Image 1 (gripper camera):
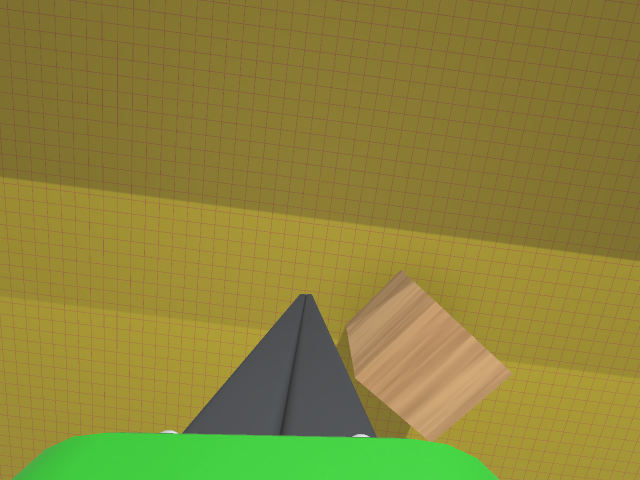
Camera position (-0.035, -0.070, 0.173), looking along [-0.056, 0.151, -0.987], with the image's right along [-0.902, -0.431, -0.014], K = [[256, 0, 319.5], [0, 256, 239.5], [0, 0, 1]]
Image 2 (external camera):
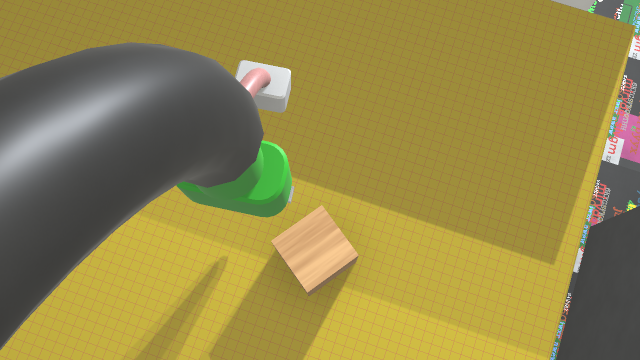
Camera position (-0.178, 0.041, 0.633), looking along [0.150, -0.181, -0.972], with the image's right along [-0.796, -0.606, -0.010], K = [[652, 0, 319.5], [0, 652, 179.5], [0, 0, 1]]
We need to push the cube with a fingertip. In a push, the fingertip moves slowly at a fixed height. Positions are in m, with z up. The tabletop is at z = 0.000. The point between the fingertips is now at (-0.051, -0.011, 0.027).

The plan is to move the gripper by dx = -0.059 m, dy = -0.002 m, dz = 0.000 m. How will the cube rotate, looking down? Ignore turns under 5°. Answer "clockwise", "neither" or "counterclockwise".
neither

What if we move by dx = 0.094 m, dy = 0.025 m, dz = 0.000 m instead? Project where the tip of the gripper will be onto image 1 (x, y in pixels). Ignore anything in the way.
(146, 270)

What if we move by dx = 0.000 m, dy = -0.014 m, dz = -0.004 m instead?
(316, 277)

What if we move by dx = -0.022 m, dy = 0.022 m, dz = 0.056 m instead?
(323, 422)
